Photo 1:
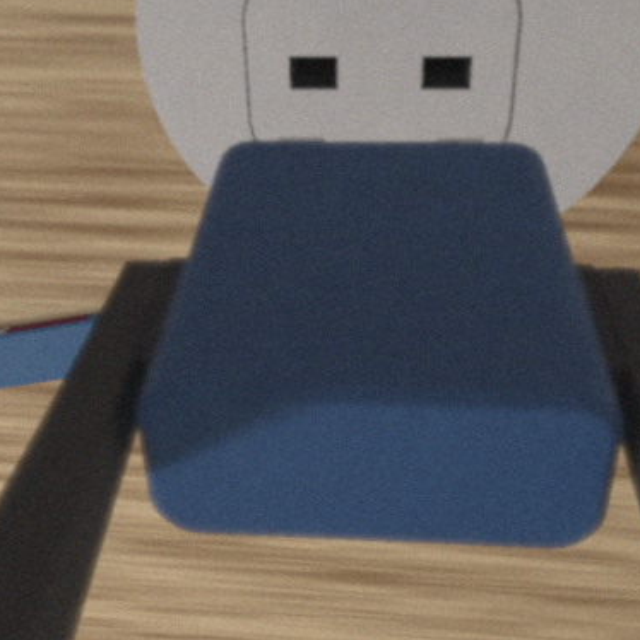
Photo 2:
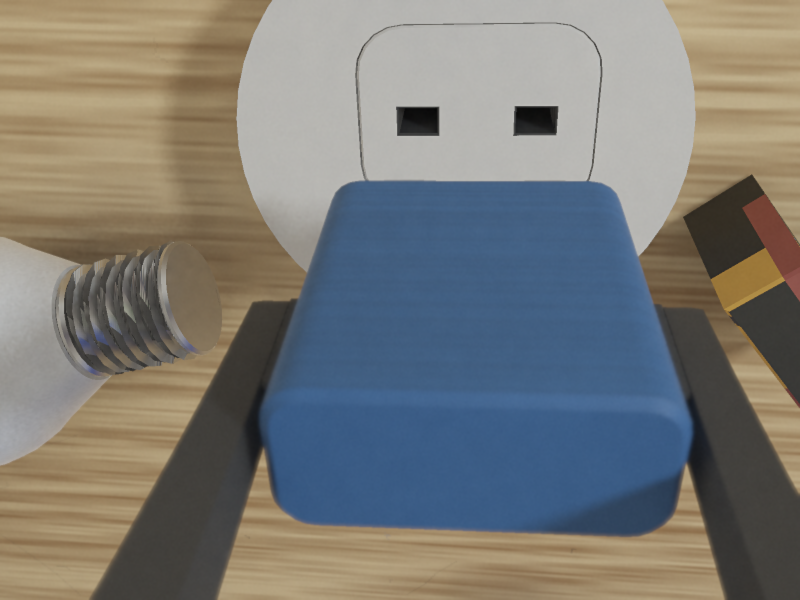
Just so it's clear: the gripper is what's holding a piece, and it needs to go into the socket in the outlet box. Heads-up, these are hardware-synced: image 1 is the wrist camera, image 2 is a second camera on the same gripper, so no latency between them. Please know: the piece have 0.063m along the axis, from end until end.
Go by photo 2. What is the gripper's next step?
It's lined up and straight, so push it straight in.
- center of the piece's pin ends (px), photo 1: [379, 149]
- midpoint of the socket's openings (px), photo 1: [379, 73]
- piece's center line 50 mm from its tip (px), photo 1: [375, 379]
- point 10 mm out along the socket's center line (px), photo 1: [379, 96]
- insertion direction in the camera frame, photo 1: [0.08, -0.54, 0.84]
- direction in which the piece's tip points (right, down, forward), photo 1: [0.08, -0.54, 0.84]
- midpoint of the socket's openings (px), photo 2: [476, 121]
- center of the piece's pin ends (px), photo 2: [473, 189]
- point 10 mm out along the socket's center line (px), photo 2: [476, 141]
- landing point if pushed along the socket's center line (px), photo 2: [475, 122]
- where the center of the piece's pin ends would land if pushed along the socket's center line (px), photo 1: [381, 71]
